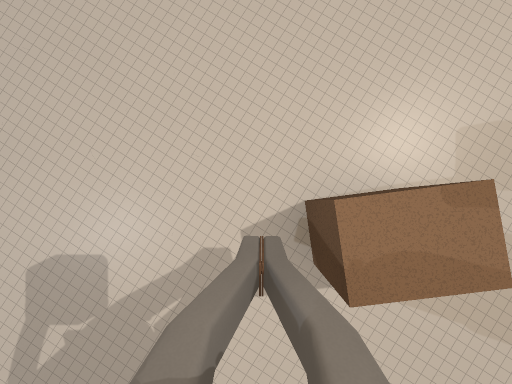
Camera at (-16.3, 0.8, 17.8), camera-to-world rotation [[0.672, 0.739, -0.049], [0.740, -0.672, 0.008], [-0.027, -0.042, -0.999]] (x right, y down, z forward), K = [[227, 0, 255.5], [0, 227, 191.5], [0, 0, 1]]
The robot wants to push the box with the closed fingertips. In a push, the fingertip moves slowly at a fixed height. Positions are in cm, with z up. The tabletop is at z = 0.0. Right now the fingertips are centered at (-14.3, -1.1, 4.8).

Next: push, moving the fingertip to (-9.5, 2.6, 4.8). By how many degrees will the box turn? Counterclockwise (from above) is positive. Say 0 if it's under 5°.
28

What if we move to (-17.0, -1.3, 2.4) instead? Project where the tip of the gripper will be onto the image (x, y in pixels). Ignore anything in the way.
(233, 214)

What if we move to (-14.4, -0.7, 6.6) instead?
(265, 251)

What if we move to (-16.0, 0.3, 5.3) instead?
(259, 211)

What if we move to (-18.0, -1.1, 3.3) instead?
(222, 201)

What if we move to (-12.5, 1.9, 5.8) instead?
(328, 241)

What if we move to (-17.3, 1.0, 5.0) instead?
(252, 185)
